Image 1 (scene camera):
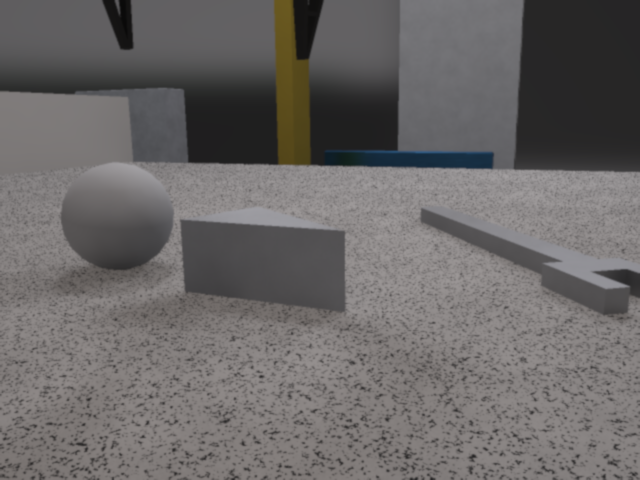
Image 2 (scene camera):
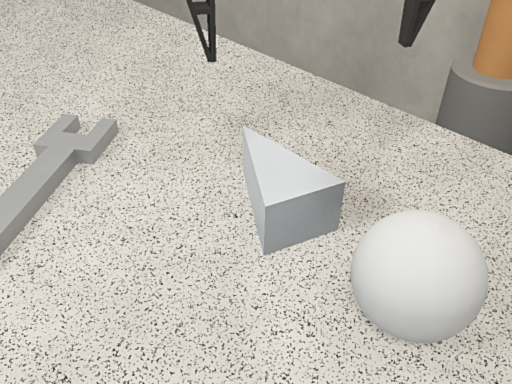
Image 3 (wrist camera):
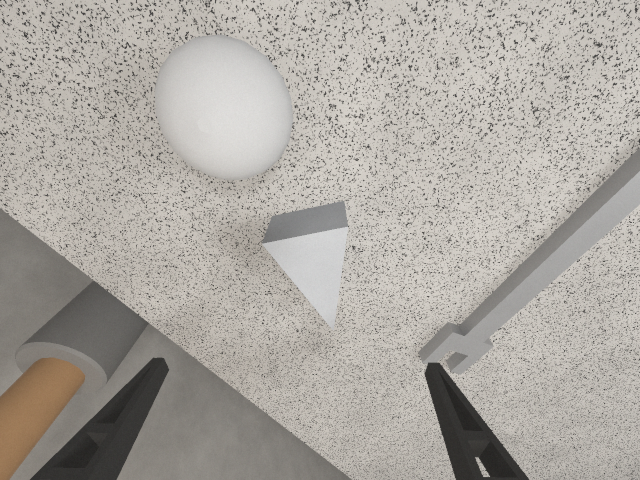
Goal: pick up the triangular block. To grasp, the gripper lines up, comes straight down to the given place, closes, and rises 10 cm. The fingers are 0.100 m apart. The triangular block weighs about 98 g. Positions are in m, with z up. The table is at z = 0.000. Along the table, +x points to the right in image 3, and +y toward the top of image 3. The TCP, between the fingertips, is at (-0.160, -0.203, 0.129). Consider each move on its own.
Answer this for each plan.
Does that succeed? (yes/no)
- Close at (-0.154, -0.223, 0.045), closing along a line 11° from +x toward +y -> no
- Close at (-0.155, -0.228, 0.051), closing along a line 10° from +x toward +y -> no
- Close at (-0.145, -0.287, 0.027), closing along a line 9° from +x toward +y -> yes
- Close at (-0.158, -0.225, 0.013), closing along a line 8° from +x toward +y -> yes
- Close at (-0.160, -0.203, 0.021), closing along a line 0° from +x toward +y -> yes
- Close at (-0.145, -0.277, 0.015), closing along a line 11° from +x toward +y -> yes
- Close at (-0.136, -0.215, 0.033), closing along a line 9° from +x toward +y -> yes
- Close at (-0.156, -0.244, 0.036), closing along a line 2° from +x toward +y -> yes
